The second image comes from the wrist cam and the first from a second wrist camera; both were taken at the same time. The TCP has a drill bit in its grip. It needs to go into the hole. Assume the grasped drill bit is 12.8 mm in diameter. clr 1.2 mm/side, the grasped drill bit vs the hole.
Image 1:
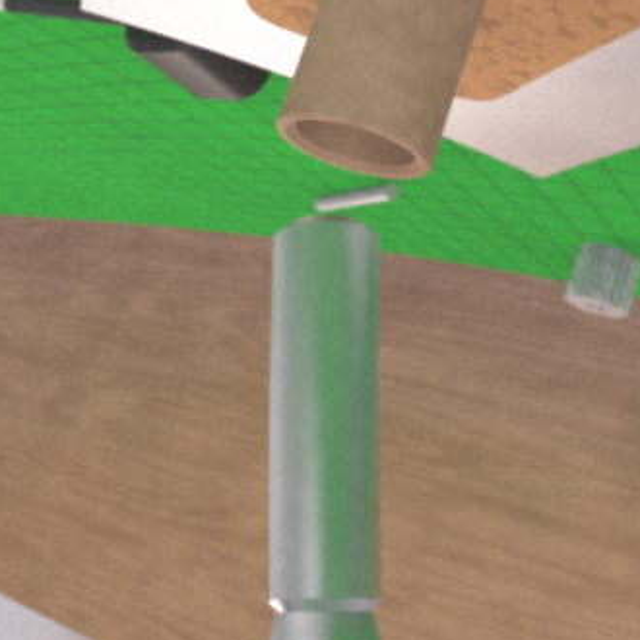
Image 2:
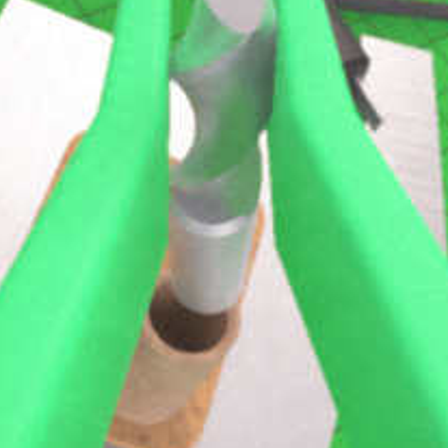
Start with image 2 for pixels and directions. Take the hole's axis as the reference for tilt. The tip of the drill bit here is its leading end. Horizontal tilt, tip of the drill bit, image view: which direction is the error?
Right
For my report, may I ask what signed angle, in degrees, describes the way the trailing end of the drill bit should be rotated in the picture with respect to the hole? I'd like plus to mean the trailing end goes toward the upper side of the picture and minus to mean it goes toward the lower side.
+11°
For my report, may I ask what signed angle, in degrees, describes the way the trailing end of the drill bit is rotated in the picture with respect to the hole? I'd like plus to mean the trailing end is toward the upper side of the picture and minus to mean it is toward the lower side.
-11°
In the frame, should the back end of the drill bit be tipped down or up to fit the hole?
up
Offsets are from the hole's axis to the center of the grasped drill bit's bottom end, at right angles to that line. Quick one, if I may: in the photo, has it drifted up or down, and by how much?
Up, 1.7 mm
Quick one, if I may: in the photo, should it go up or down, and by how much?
Down, 1.7 mm
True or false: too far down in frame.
False
